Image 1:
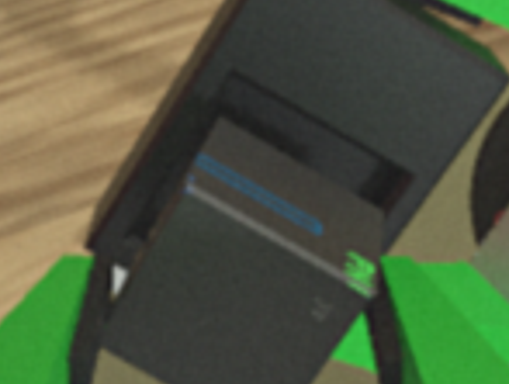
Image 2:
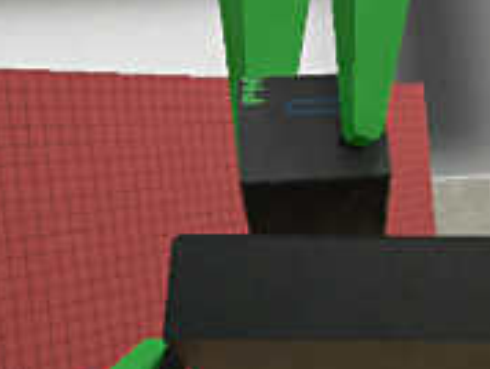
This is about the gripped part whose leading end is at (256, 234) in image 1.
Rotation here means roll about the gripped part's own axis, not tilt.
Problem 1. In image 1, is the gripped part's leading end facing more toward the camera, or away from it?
Away
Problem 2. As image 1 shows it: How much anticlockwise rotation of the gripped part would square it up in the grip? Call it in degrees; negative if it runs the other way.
28.7
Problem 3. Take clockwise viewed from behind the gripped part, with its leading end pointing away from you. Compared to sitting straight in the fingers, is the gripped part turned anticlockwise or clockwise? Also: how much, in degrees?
28.7° clockwise
